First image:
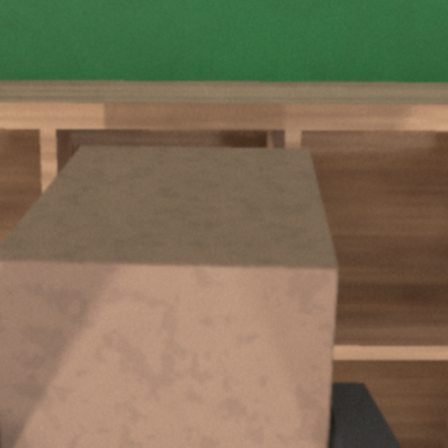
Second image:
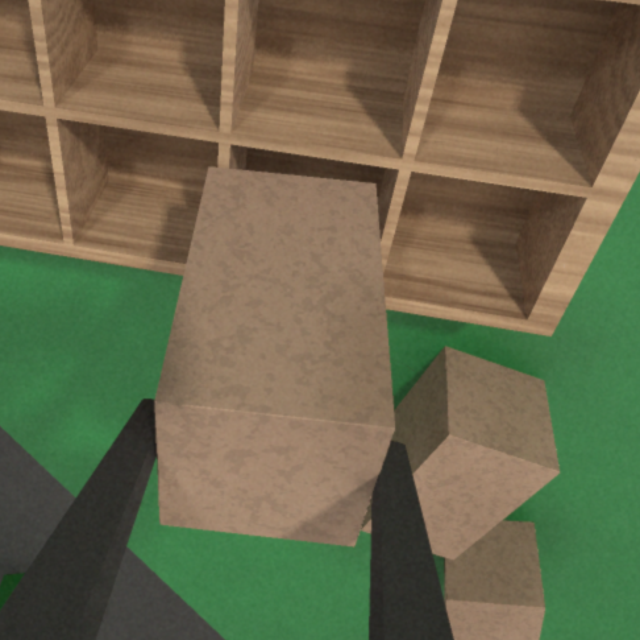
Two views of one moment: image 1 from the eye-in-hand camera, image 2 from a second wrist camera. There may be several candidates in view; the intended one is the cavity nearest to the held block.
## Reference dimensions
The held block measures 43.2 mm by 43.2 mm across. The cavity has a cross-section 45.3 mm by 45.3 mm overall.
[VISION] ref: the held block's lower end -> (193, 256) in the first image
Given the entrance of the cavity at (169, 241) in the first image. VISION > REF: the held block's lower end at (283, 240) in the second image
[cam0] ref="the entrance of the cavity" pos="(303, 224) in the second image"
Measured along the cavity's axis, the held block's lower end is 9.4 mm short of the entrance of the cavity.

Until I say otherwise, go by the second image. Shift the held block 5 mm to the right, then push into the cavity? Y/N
No. Swing the held block's tail end 5° to the left, pivoting on its tip. Then make that move, and push it straight in.
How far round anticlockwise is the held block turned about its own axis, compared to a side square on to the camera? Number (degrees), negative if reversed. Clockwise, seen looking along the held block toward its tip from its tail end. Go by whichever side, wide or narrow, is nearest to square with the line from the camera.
-2
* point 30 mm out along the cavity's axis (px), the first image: (170, 283)
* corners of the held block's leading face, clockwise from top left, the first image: (81, 145), (309, 148), (299, 361), (87, 355)
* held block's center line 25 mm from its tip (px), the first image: (185, 296)
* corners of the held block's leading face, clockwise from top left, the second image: (208, 166), (375, 182), (348, 304), (205, 289)
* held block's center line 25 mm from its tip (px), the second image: (279, 301)
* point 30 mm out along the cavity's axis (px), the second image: (290, 294)
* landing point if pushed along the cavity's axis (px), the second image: (288, 219)
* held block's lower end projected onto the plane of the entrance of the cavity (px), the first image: (192, 244)
